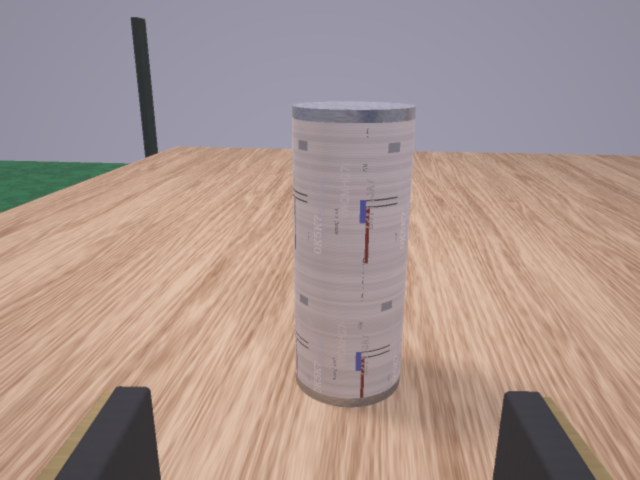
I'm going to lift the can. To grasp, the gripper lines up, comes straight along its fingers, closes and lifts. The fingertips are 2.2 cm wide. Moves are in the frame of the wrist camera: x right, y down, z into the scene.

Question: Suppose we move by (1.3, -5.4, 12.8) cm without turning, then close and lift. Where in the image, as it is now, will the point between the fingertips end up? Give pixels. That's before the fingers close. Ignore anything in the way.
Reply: (351, 205)

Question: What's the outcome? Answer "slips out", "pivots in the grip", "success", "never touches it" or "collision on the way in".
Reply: success
